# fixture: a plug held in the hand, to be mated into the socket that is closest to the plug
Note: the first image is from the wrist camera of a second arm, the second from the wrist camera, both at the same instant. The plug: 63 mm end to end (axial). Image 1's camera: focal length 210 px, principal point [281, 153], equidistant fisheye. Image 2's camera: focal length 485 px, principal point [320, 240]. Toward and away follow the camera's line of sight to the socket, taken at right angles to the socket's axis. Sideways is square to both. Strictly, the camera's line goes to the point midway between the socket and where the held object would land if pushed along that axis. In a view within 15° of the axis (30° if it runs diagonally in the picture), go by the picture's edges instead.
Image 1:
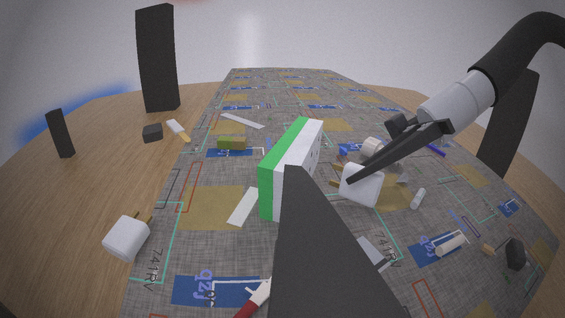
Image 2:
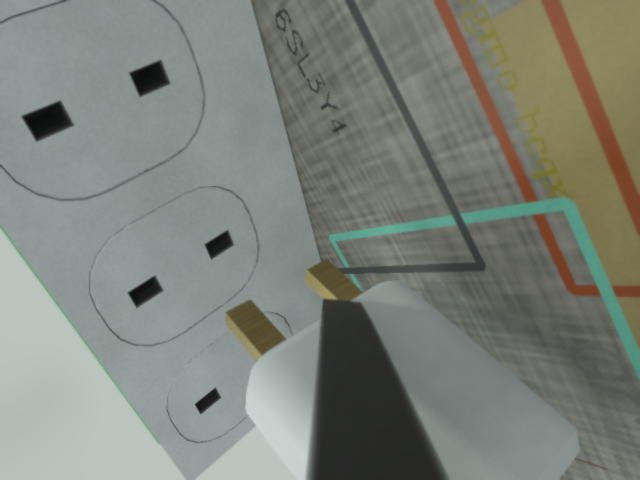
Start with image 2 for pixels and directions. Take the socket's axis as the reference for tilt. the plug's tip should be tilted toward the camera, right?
no
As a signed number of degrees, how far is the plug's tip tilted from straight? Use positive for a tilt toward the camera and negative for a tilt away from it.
+15°
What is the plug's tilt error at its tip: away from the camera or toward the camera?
The tip is off by 15° toward the camera.
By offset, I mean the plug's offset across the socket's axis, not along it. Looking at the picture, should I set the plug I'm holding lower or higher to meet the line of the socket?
lower
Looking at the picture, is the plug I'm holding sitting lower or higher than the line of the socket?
higher
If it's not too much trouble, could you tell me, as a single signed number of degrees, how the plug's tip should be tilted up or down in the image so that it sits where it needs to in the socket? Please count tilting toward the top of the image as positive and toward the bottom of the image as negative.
-10°
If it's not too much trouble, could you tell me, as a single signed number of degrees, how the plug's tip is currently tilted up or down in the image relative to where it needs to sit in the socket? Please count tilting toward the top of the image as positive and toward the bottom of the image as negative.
+10°
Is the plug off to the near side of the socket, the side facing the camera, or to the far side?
far
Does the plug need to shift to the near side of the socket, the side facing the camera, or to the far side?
near
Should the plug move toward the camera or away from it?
toward
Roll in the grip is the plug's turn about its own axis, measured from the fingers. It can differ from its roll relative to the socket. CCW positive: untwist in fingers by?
-15°
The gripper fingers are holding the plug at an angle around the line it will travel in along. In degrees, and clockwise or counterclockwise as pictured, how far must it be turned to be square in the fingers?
15 degrees, clockwise
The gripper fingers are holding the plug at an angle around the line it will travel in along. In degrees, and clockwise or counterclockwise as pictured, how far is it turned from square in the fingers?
15 degrees, counterclockwise
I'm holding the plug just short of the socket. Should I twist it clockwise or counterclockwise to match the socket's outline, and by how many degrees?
Counterclockwise, 10 degrees.
